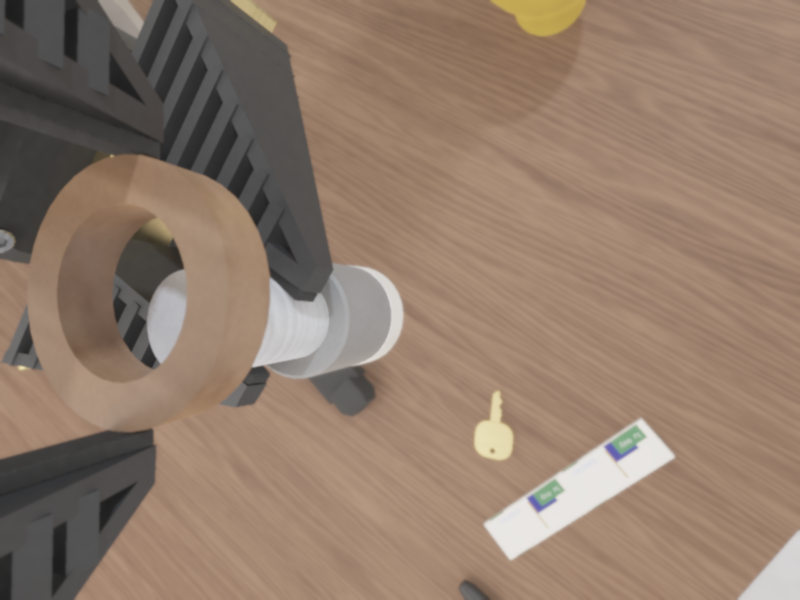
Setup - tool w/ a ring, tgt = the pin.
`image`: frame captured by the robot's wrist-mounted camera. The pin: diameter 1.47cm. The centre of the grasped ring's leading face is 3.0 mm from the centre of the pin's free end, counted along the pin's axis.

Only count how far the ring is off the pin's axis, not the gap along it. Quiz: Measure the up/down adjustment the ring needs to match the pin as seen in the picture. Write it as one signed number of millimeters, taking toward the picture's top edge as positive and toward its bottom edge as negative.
-3.9 mm

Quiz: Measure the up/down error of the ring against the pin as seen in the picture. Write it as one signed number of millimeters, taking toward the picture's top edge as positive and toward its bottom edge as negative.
+3.9 mm
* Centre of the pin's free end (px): (187, 323)
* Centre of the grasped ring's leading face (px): (169, 294)
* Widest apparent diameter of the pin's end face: 109 px
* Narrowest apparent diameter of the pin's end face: 84 px
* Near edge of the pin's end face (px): (231, 323)
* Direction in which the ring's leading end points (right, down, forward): [0.35, 0.01, 0.94]
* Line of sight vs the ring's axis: 47 degrees
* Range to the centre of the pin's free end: 6.9 cm
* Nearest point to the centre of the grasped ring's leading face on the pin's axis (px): (169, 324)
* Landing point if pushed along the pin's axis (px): (187, 294)
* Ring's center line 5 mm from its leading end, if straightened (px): (134, 293)
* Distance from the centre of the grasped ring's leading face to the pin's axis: 3.9 mm
